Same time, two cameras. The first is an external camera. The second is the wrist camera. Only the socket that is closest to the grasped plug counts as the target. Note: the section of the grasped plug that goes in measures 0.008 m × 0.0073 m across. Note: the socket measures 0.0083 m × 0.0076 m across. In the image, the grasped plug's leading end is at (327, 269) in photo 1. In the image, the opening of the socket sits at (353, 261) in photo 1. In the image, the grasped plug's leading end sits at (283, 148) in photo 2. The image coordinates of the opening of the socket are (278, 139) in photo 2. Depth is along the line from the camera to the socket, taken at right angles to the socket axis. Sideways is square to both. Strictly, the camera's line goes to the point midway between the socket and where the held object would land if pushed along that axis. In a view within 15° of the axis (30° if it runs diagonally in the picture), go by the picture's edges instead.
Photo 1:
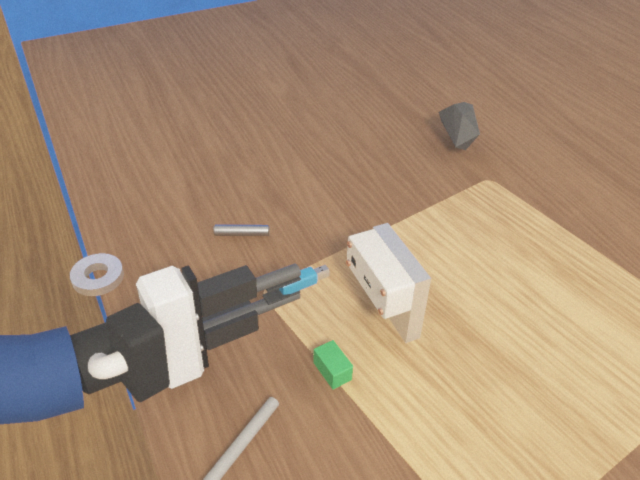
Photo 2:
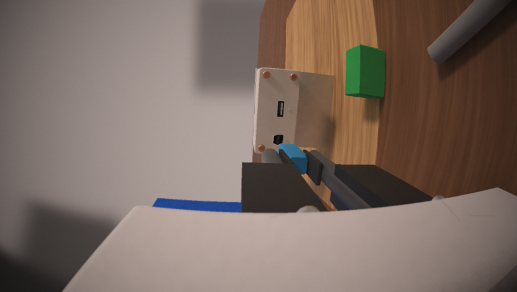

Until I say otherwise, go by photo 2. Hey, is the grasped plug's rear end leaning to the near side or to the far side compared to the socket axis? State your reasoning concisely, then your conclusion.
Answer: If it were straight, the grasped plug would be seen about 22° from end-on
It's seen about 16° from end-on
Its rear end leans 22 - 16 = 6° to the near side, so its tip points to the far side
Answer: Near side

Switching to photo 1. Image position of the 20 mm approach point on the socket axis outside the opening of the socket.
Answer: (331, 268)

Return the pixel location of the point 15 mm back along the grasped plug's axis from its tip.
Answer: (310, 276)

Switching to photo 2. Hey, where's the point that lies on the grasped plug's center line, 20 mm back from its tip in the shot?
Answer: (289, 155)

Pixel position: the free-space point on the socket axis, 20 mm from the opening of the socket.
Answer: (282, 147)

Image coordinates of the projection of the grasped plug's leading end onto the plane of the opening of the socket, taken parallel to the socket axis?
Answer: (278, 138)

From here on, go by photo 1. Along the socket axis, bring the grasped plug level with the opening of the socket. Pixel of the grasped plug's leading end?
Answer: (353, 261)
